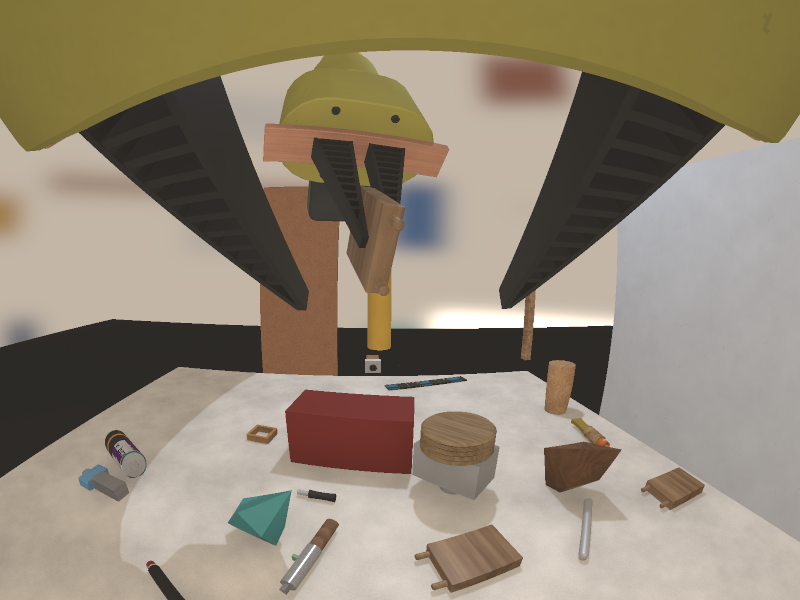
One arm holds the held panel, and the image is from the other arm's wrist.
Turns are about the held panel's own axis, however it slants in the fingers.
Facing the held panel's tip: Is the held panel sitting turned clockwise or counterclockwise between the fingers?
clockwise
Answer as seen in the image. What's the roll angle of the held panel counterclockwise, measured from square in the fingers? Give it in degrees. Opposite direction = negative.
-4
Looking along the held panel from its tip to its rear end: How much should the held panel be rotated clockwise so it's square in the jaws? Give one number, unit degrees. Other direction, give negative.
-4
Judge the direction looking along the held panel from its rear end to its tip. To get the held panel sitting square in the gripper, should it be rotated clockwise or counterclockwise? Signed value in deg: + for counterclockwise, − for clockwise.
-4
